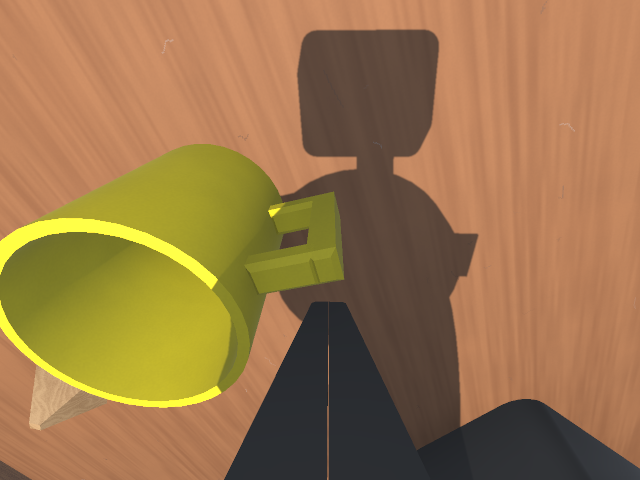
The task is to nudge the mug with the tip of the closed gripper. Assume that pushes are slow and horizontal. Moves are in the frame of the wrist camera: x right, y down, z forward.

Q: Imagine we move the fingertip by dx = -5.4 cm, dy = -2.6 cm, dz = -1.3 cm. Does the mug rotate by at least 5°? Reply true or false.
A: true
